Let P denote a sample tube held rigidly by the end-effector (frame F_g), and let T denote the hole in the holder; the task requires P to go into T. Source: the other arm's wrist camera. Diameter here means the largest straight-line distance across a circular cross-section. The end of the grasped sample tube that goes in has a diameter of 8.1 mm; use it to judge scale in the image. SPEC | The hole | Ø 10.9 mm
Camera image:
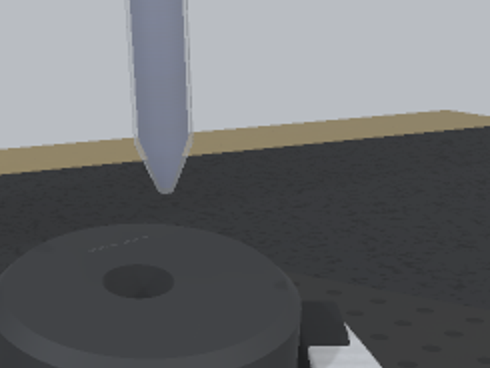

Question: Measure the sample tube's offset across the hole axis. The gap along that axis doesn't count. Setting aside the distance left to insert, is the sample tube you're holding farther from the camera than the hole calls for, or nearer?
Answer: Nearer
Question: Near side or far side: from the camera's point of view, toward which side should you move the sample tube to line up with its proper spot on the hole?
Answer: Far side
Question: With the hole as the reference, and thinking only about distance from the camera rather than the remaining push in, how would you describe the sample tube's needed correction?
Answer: Further from the camera
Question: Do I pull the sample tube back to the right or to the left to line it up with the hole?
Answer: left
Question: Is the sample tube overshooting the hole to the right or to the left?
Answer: right
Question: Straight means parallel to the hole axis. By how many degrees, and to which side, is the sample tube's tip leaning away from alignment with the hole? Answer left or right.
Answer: 3.9 degrees, right
